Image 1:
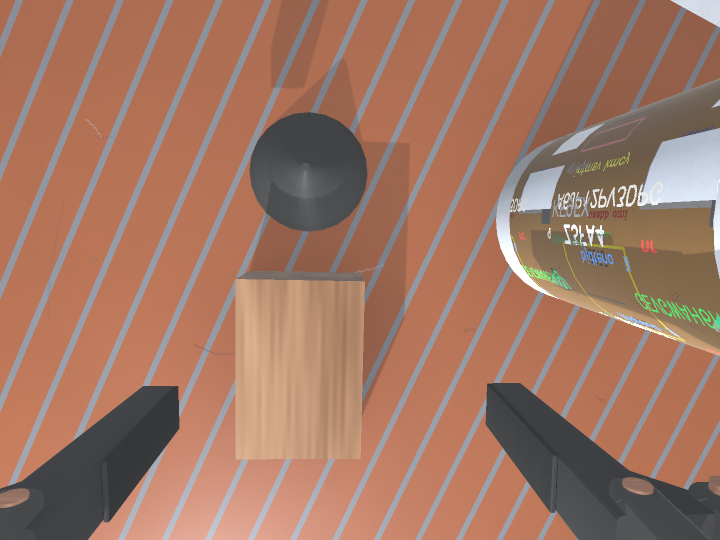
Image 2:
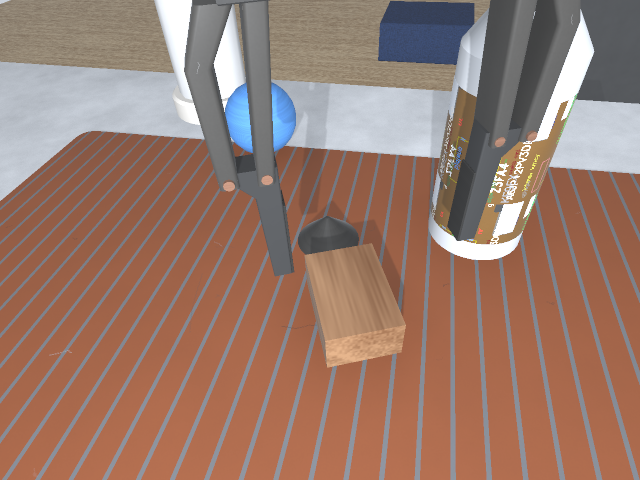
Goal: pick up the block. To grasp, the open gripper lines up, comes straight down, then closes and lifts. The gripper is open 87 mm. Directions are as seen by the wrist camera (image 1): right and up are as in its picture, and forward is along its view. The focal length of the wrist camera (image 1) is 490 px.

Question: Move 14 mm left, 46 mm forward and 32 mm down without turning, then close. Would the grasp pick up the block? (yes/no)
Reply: no
